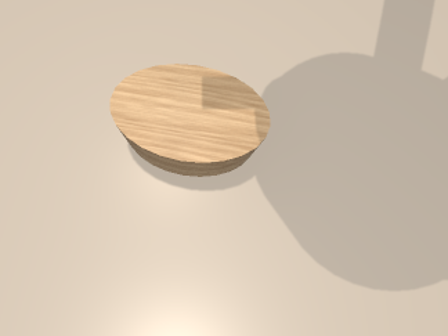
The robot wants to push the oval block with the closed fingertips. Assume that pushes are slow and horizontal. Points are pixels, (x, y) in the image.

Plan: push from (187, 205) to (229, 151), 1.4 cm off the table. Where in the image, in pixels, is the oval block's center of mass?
(189, 126)

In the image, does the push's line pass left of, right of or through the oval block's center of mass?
Right of it

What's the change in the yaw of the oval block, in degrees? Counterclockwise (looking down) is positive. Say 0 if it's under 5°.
34
